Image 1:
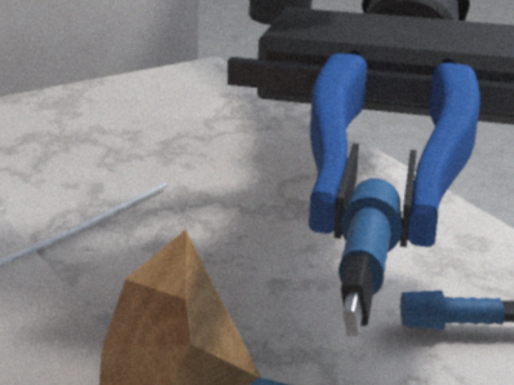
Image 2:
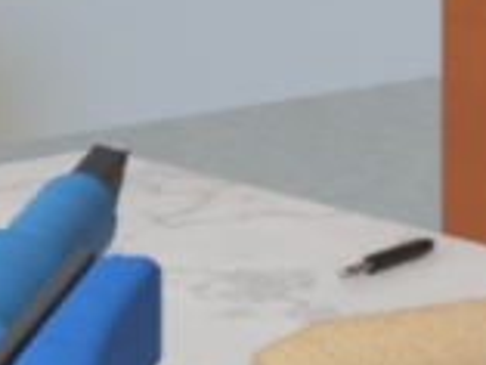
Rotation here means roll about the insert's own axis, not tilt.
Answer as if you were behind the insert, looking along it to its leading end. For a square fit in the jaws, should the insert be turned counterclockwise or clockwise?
Counterclockwise
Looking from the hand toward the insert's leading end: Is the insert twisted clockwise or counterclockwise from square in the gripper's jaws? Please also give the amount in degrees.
13° clockwise
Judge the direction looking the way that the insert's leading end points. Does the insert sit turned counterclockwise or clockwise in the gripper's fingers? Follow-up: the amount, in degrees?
13° clockwise
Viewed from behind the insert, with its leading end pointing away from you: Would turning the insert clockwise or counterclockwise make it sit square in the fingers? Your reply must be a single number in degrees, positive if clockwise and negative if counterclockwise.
-13
